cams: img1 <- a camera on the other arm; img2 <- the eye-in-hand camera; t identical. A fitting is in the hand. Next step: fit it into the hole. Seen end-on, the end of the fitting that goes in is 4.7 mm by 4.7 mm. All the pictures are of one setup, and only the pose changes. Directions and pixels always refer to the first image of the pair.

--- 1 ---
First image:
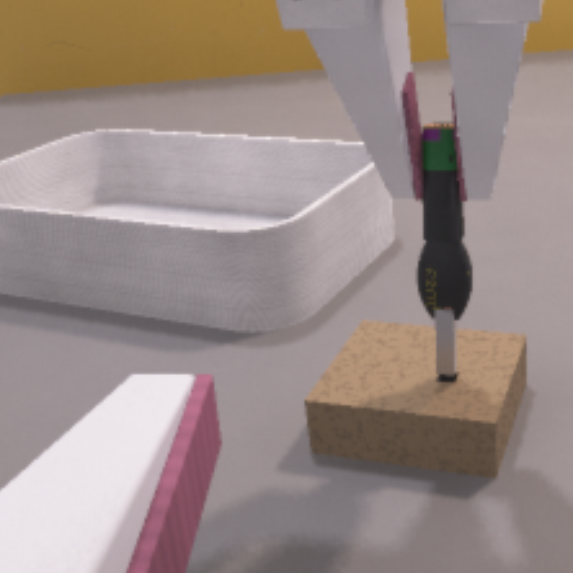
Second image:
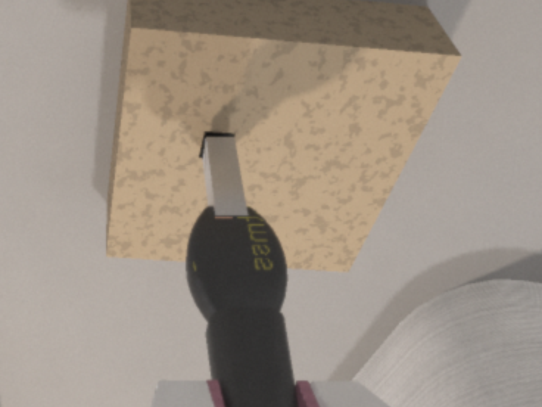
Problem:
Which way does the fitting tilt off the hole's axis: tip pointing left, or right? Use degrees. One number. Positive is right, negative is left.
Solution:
-1
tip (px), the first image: [447, 371]
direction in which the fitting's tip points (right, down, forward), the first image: [0.05, 0.91, 0.41]

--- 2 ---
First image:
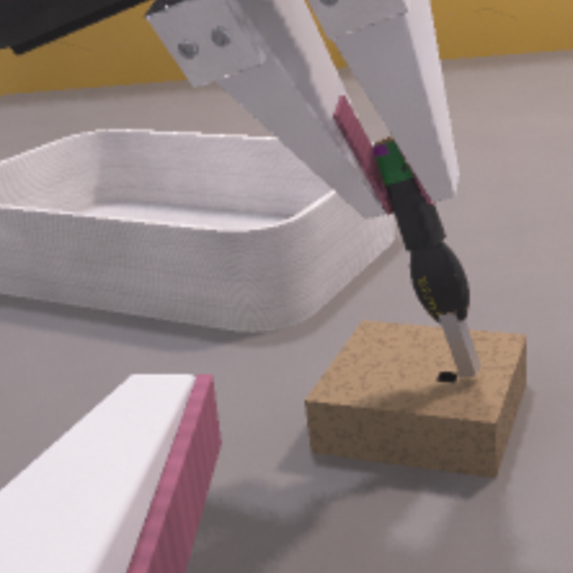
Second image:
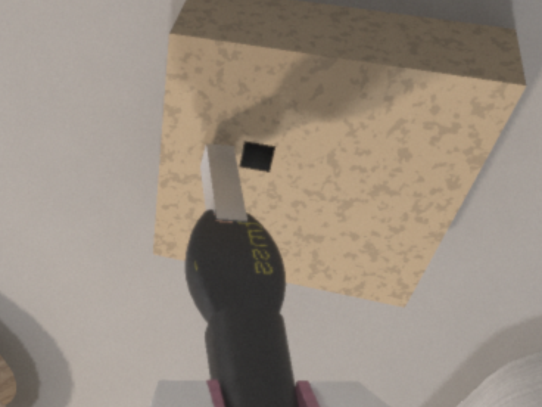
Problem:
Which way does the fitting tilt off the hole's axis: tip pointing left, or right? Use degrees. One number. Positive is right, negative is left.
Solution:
+16
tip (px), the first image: [470, 372]
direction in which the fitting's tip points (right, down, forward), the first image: [0.33, 0.88, 0.34]

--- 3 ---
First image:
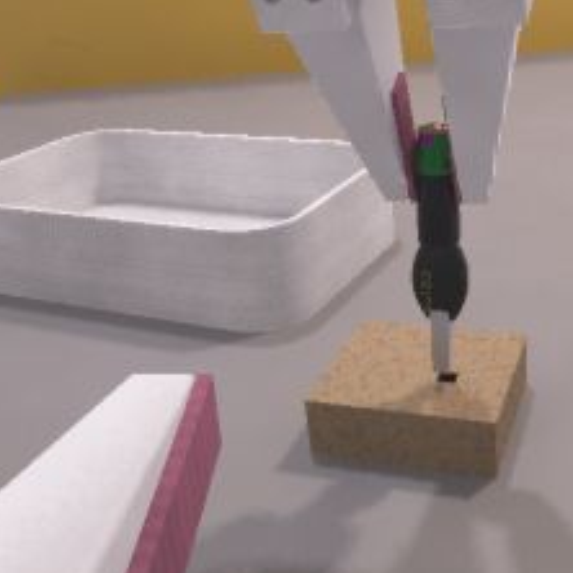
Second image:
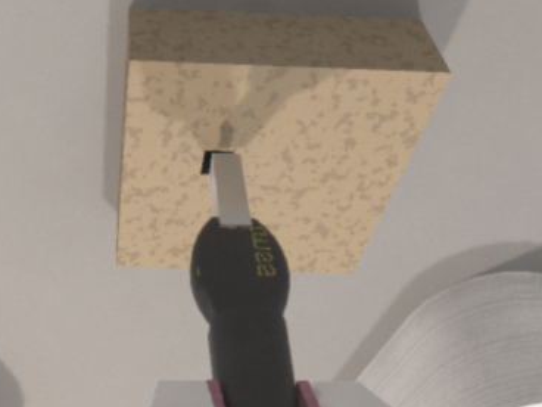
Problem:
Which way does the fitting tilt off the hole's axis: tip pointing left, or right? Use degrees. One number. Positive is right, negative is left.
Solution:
-1
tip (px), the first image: [442, 368]
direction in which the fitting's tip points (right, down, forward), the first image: [0.05, 0.86, 0.51]

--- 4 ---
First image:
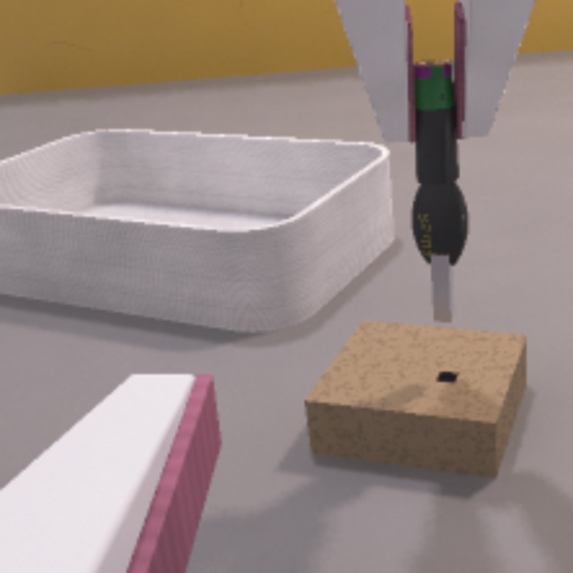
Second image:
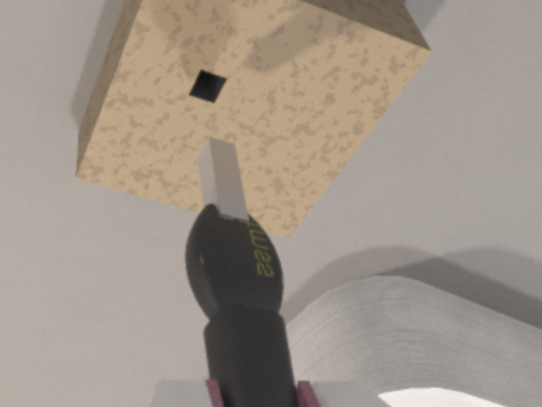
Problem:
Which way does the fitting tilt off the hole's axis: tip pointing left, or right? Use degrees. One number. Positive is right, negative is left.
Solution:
0
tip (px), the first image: [444, 318]
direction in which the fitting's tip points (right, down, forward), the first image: [0.07, 0.90, 0.43]
